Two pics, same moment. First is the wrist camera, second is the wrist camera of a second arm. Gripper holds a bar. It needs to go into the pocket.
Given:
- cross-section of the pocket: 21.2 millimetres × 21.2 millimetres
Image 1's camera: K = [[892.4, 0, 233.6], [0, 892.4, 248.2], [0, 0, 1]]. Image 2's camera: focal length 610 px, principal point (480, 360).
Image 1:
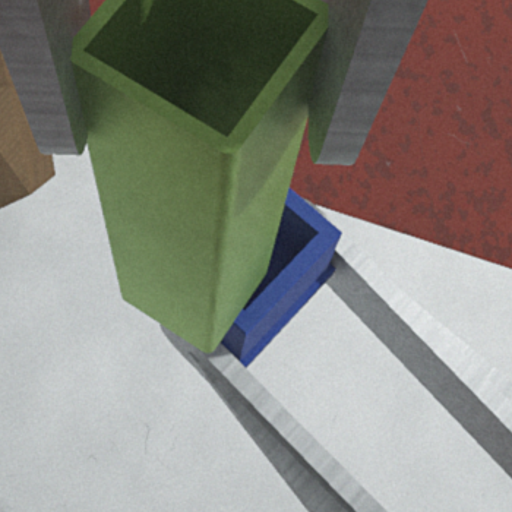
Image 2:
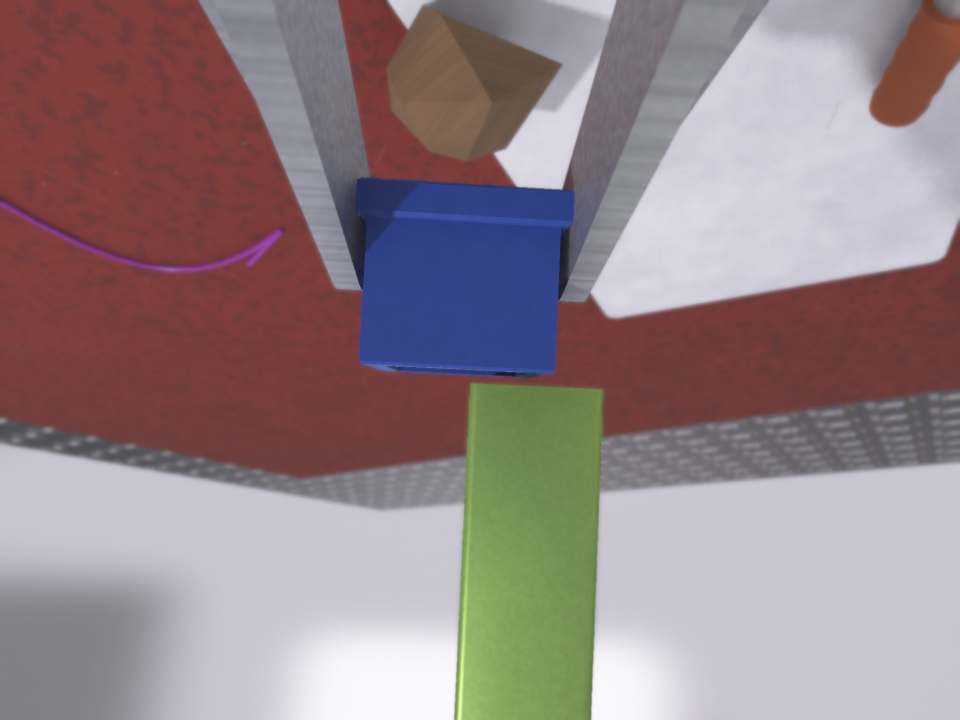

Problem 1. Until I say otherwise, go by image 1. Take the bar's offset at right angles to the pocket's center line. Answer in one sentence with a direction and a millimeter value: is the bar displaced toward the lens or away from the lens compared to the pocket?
It is displaced 10.9 mm toward the lens.

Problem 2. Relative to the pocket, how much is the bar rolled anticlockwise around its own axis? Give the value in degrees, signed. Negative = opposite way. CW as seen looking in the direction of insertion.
+9

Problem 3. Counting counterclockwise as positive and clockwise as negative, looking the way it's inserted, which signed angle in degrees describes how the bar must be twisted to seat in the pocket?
-9°

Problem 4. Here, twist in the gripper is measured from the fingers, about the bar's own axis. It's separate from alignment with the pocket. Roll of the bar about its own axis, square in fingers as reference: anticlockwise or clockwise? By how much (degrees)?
32° clockwise

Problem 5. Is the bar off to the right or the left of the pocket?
It's off to the left.
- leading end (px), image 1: (194, 282)
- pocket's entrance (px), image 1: (240, 234)
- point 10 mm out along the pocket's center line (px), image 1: (243, 214)
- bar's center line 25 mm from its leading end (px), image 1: (196, 232)
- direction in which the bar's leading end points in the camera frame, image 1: [-0.05, 0.35, 0.94]
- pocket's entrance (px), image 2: (457, 371)
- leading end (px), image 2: (537, 387)
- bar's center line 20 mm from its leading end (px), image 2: (532, 510)
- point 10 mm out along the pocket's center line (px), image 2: (454, 433)
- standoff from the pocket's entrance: 1.9 mm
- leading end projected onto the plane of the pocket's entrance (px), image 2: (538, 375)
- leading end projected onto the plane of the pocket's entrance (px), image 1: (194, 285)
